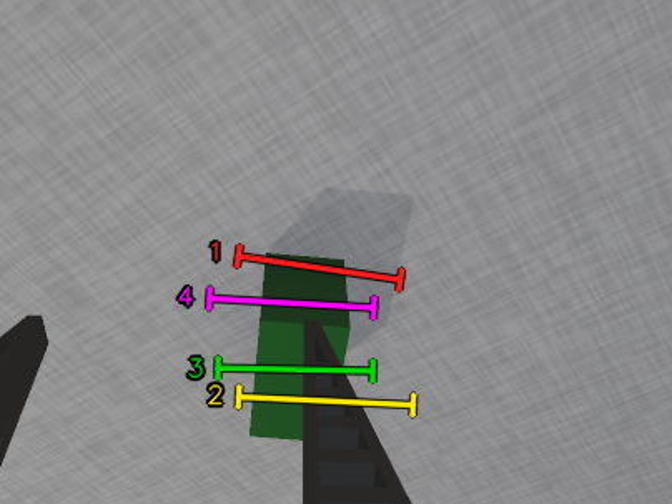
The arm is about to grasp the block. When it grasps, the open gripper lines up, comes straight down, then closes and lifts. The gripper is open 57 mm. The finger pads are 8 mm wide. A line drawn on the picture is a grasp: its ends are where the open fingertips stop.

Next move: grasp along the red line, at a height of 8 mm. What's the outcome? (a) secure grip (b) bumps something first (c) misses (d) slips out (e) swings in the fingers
a
